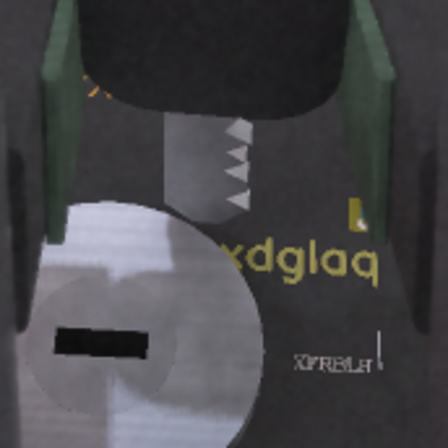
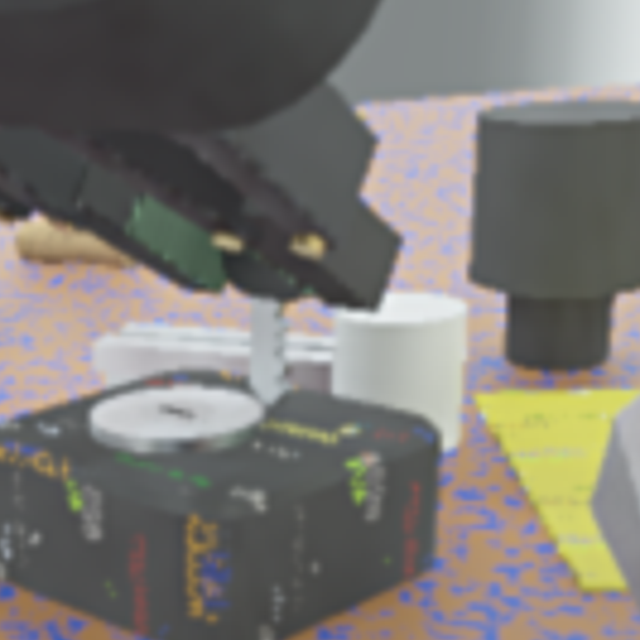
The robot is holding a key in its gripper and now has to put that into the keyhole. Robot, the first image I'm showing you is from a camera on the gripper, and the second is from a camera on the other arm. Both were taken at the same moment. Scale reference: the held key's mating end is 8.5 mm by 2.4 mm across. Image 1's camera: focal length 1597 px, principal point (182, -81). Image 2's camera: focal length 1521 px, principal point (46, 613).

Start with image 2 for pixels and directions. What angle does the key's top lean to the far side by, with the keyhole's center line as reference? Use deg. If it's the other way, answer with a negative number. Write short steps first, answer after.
If it were straight, the key would be seen about 74° from end-on
It's seen about 76° from end-on
Its top leans 76 - 74 = 2° to the far side, so its leading end points to the near side
So: 2

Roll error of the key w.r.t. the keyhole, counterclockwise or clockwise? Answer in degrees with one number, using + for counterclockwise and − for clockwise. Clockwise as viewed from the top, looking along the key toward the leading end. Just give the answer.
-3

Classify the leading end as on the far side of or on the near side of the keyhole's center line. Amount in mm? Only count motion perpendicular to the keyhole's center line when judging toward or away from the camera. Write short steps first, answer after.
Image 2: leading end at (270, 401), keyhole at (176, 411)
Image 1: leading end at (206, 212), keyhole at (101, 343)
Let g be the gap along the axis, d the offset away from image 2's camera, and s the offset to the right in image 2
s ≈ 17.1 mm
In image 2 it looks 1.2 mm out along the axis: 0.96 g + 0.29 d - 0.01 s = 1.2
In image 1 it looks 11.2 mm across the axis (right is positive): -0.6 d + 0.8 s = 11.2
Solving: g = 0.2 mm, d = 4.1 mm
So: 4.1 mm to the far side

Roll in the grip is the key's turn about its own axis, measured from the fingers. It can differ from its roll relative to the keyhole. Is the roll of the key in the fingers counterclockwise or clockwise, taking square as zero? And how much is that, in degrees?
6 degrees clockwise

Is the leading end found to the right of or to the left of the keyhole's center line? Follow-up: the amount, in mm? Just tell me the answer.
17.1 mm right
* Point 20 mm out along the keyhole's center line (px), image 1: (97, 237)
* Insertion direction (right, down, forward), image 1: [-0.02, 0.66, 0.75]
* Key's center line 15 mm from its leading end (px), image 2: (272, 320)
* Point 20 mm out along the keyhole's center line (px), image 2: (174, 302)
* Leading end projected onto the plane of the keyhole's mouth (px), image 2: (270, 402)
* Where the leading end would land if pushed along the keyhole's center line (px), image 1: (206, 213)

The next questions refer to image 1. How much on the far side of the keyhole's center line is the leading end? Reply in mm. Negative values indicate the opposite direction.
14.4

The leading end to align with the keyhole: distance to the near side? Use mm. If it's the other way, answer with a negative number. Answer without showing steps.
14.4
